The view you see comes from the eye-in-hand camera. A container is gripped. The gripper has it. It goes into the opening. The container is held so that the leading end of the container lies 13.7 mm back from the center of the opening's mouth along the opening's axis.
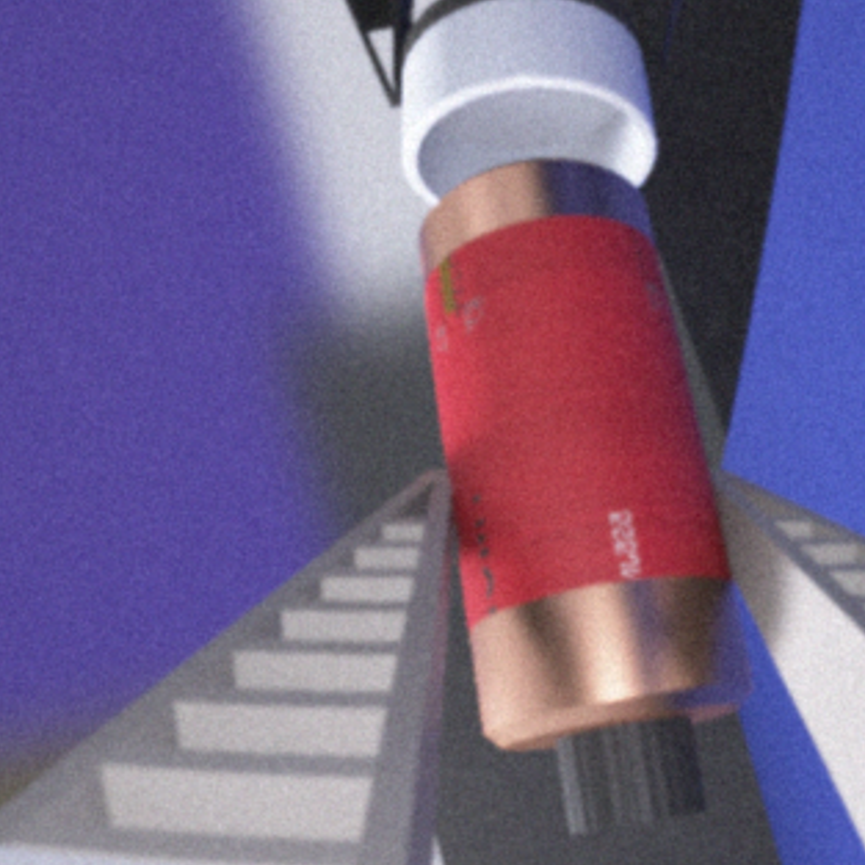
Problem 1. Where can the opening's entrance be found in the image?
[530, 160]
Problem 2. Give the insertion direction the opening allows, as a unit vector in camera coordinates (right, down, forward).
[-0.05, -0.93, 0.36]
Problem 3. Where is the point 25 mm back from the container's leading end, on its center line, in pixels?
[558, 367]
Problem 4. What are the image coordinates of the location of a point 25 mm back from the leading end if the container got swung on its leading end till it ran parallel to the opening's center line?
[541, 369]
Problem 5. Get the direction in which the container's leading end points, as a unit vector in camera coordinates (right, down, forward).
[-0.14, -0.92, 0.36]
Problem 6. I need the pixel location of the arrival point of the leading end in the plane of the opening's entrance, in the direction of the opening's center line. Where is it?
[525, 146]
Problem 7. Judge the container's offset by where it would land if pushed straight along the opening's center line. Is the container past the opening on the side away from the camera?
No
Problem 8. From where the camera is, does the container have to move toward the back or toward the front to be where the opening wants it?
back
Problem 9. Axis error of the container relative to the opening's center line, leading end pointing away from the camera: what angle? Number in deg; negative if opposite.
0.0
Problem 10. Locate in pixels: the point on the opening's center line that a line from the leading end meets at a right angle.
[536, 232]
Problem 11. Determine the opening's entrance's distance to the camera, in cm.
16.7 cm
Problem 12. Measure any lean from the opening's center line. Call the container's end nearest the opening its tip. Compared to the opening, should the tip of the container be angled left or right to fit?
Right.
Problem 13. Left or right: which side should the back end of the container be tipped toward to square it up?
Left
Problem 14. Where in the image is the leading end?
[530, 218]
